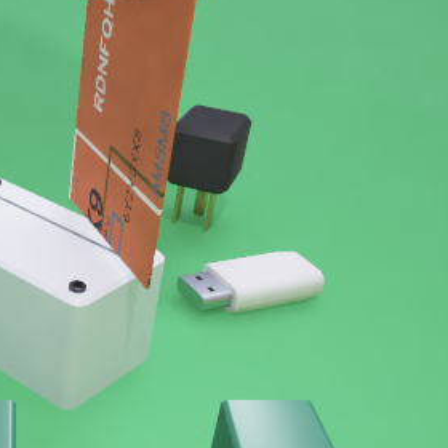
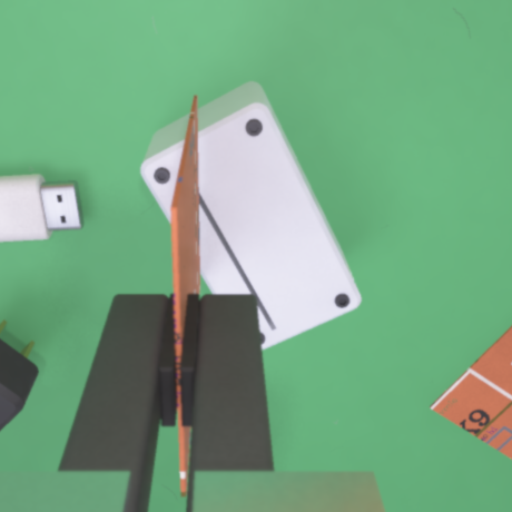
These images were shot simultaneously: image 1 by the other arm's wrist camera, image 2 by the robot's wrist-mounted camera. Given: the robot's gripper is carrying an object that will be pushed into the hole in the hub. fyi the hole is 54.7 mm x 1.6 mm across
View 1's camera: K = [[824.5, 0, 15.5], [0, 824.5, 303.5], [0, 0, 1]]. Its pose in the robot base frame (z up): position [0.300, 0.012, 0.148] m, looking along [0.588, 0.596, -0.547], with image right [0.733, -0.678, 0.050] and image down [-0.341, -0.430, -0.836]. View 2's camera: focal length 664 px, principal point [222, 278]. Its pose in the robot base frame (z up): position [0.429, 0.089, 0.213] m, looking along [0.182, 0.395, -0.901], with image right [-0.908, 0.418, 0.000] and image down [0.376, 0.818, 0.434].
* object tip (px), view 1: [105, 239]
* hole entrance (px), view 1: [45, 219]
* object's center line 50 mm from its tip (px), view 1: [127, 60]
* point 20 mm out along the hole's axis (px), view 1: [50, 156]
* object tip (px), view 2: [197, 195]
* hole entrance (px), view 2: [233, 258]
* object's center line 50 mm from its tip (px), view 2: [189, 272]
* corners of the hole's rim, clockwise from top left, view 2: [186, 181], [191, 179], [275, 326], [271, 328]
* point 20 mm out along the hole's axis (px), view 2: [234, 288]
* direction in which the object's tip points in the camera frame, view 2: [0.00, -0.43, 0.90]
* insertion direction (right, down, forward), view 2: [0.00, -0.43, 0.90]
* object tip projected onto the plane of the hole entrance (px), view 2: [197, 191]
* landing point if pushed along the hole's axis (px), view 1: [104, 248]
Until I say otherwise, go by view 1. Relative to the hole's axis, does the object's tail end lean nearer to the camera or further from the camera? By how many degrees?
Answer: 0°
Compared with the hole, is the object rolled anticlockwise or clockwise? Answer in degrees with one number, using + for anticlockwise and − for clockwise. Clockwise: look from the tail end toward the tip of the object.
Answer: -28
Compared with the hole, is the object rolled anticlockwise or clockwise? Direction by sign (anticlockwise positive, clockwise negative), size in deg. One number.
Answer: -28
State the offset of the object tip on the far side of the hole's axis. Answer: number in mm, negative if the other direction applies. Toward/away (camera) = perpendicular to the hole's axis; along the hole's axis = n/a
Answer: -14.4
